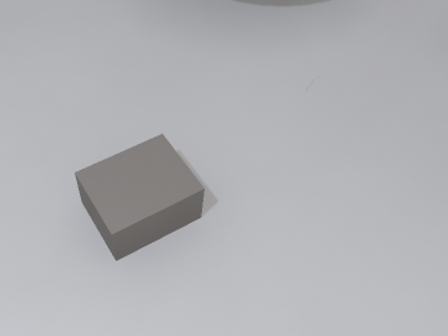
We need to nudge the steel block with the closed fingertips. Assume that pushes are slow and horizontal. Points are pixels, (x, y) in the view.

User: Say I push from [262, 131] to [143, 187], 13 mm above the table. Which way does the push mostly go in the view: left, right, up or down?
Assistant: left

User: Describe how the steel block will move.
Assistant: It slides along with almost no turn.
